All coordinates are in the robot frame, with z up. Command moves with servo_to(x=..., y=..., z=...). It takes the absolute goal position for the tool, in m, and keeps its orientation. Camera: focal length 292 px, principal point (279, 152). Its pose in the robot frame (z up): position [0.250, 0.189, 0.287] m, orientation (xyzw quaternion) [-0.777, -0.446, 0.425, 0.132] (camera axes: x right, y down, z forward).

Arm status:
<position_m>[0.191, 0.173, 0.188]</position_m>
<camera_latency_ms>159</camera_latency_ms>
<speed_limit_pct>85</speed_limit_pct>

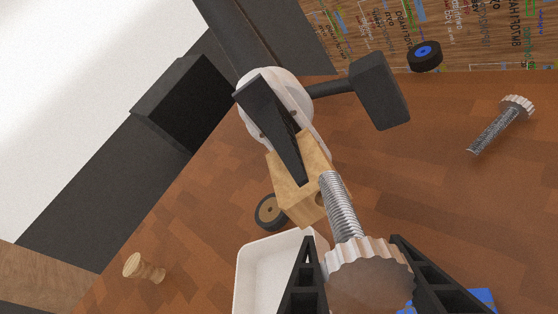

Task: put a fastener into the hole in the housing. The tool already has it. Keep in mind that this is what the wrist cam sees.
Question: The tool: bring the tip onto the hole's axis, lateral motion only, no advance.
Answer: servo_to(x=0.192, y=0.166, z=0.178)

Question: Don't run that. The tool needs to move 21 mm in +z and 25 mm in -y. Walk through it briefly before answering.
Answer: Now at [0.191, 0.173, 0.188]
Move by [0.000, -0.025, 0.021]
x: 0.191 + 0.000 = 0.191
y: 0.173 - 0.025 = 0.148
z: 0.188 + 0.021 = 0.209
Answer: servo_to(x=0.191, y=0.148, z=0.209)
